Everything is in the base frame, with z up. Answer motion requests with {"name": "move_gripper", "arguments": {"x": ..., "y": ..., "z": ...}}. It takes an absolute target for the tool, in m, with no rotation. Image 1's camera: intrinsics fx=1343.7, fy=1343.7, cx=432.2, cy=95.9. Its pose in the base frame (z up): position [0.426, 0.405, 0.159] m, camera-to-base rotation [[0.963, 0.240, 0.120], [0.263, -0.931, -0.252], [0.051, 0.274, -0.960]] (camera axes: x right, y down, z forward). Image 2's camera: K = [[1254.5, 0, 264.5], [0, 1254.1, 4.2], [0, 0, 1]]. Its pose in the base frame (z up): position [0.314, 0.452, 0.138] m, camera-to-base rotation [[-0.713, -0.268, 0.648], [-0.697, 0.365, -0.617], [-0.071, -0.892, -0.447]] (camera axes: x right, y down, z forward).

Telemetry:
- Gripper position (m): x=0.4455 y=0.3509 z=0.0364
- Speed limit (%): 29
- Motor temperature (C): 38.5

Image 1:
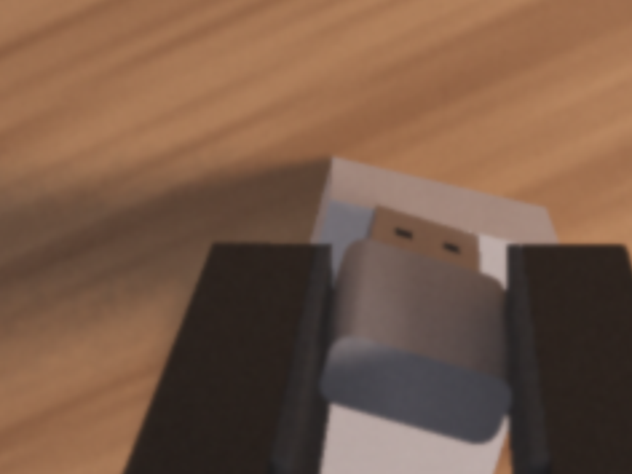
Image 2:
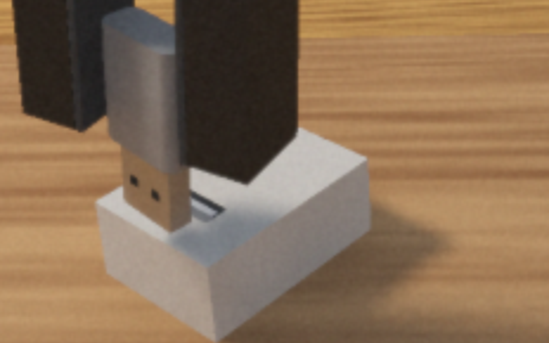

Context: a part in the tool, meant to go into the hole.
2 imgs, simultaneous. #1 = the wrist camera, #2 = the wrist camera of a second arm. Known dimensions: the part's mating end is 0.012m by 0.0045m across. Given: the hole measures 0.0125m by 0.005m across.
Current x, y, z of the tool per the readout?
x=0.4455 y=0.3509 z=0.0364
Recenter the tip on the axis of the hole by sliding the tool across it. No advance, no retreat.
{"name": "move_gripper", "arguments": {"x": 0.4499, "y": 0.3404, "z": 0.0364}}
